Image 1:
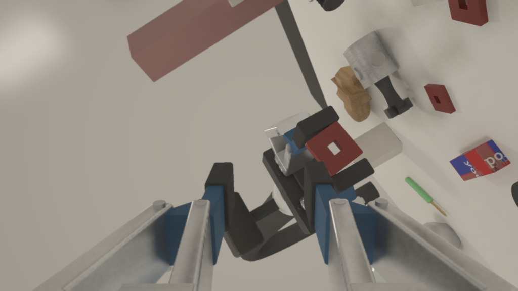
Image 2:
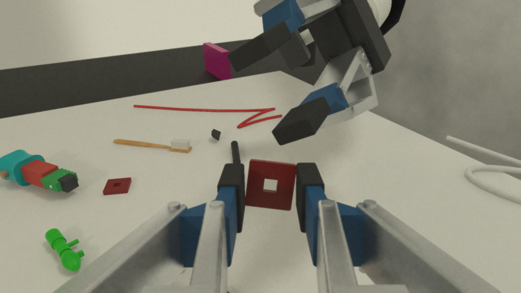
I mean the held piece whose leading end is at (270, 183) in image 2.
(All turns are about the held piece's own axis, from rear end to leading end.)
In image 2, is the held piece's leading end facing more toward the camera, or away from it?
away
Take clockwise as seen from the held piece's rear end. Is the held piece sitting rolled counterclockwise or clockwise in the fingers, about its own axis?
clockwise
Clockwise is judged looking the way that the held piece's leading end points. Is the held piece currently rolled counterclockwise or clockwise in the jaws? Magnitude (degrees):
7.7° clockwise
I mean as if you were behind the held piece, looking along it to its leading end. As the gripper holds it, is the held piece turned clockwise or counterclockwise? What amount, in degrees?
7.7° clockwise
